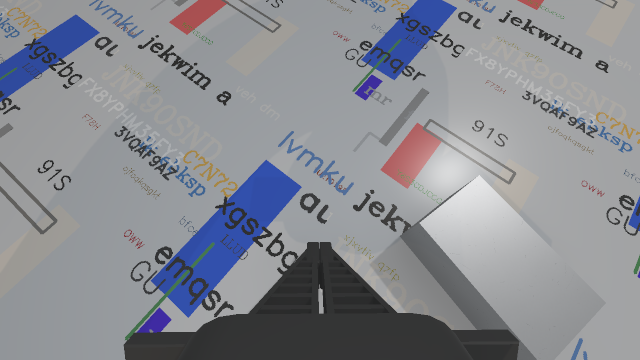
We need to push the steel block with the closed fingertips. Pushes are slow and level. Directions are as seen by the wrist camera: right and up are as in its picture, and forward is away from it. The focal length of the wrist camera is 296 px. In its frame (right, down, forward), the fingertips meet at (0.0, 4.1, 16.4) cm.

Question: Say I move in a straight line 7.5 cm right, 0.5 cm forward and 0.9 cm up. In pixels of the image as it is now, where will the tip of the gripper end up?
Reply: (450, 235)

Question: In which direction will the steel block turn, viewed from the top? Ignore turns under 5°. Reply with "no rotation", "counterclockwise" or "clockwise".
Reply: clockwise
